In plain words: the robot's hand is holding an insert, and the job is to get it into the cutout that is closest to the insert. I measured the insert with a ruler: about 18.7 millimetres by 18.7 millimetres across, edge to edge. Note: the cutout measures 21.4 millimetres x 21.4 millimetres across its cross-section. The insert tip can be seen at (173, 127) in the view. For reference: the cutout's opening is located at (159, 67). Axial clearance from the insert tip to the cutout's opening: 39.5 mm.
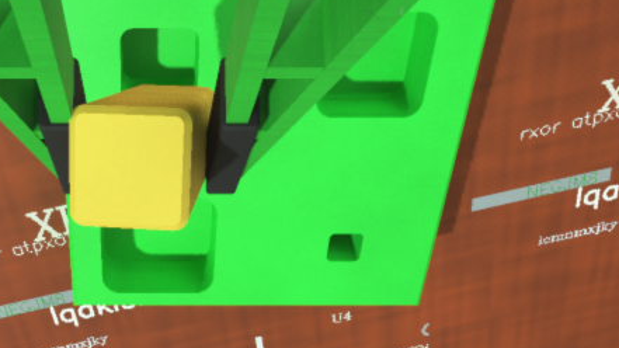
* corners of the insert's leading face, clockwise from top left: (138, 89), (210, 91), (207, 164), (137, 161)
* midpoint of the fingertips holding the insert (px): (149, 165)
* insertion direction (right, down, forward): [0.00, -0.57, 0.82]
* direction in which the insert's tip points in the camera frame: [0.14, -0.27, 0.95]
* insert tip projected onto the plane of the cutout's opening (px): (169, 66)
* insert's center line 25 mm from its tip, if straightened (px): (176, 178)

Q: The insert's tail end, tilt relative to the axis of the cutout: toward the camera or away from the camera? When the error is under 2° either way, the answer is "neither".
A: toward

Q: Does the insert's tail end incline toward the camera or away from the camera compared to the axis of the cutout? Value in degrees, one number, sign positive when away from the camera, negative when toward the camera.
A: -19

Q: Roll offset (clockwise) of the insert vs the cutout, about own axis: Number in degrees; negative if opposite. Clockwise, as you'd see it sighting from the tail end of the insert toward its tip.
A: 0

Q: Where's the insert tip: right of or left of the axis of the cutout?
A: right

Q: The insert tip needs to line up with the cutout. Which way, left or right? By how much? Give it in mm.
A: left, 3 mm

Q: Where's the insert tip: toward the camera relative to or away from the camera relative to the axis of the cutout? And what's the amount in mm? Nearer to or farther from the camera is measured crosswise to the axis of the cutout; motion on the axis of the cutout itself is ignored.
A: 0 mm

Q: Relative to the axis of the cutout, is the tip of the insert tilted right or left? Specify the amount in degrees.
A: right, 7°

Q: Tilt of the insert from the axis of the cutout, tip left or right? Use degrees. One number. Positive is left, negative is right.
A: -7
